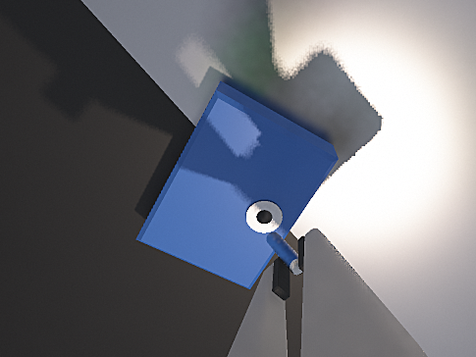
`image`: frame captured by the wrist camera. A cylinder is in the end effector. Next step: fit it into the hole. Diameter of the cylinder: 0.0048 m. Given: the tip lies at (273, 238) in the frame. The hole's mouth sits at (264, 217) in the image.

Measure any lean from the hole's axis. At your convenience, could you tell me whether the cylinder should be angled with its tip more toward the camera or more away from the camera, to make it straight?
Toward

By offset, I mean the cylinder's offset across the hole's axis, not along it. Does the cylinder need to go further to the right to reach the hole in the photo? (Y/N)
N

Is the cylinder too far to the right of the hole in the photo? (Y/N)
Y

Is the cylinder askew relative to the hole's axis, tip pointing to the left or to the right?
left

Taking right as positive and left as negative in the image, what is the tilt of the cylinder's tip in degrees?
-13°

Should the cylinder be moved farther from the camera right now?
Yes

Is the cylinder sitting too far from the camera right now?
No
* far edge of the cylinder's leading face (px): (273, 245)
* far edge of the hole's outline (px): (264, 224)
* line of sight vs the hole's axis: 29°
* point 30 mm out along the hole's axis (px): (263, 261)
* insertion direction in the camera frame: [-0.07, -0.41, 0.91]
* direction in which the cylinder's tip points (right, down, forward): [-0.30, -0.16, 0.94]
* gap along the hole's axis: 20.0 mm
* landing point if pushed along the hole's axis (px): (272, 210)
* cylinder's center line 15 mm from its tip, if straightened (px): (273, 263)
